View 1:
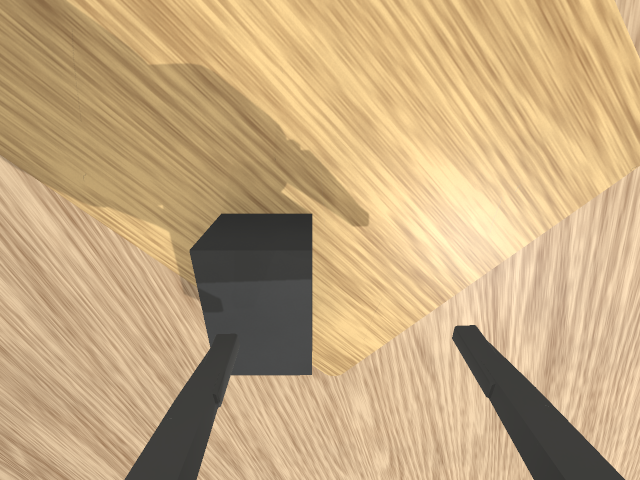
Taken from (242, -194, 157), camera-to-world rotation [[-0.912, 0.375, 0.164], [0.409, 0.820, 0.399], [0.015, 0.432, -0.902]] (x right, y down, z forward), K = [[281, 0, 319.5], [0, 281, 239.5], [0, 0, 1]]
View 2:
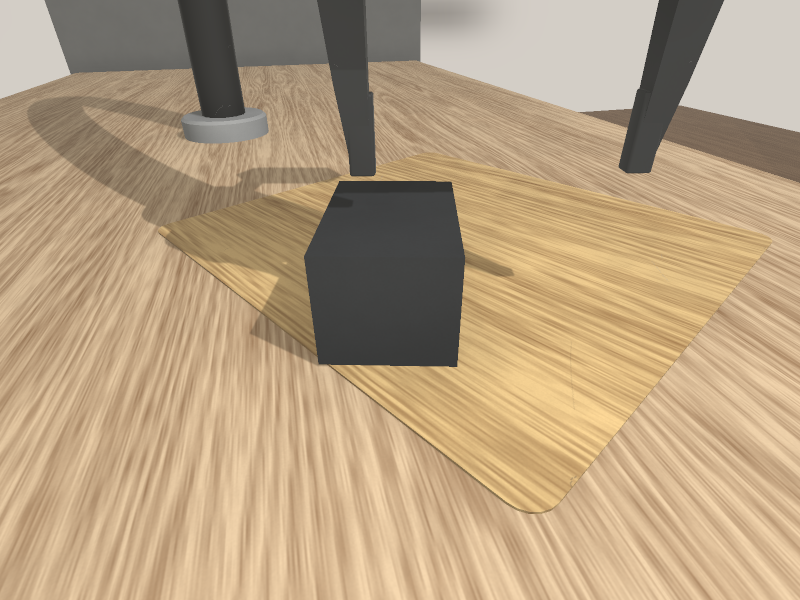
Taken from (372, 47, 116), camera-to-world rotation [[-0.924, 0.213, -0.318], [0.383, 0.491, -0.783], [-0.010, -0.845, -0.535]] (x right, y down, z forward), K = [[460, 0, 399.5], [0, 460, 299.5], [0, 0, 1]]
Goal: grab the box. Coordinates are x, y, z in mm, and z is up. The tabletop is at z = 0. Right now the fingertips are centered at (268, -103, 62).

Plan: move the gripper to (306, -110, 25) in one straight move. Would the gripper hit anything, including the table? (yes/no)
yes

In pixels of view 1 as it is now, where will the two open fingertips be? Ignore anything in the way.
(192, 304) and (357, 298)
